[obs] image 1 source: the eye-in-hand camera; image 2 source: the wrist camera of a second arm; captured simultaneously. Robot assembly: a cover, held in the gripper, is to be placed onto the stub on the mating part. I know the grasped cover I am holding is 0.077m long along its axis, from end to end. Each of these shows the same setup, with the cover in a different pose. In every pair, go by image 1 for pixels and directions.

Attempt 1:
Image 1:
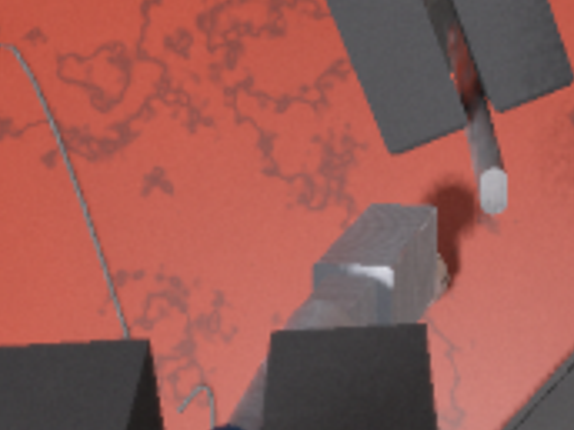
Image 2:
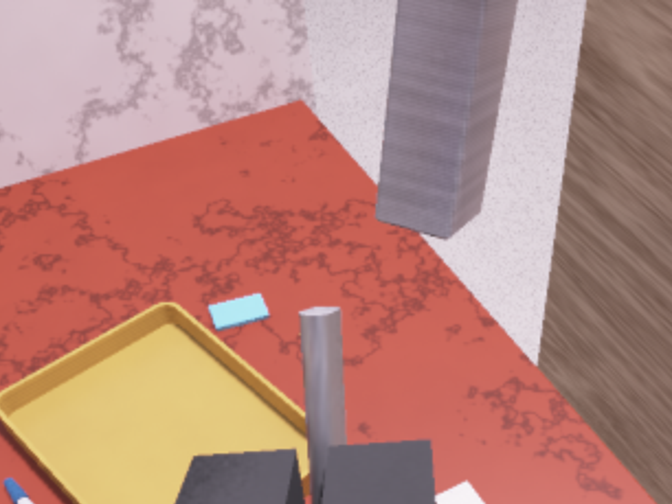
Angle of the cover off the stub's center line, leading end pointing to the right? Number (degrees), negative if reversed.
11
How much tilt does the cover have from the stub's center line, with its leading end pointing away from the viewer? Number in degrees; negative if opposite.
13

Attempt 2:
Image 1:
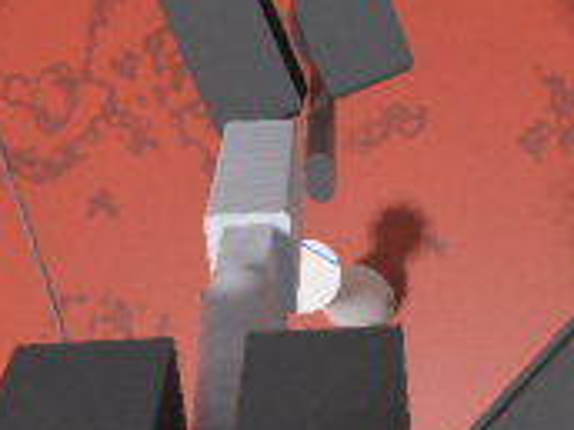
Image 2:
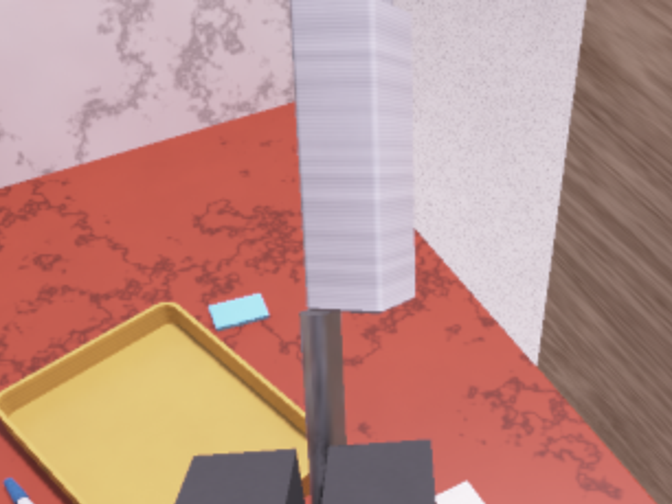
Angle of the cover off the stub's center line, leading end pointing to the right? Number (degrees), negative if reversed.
0
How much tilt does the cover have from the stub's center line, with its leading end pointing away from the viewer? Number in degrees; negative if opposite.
0
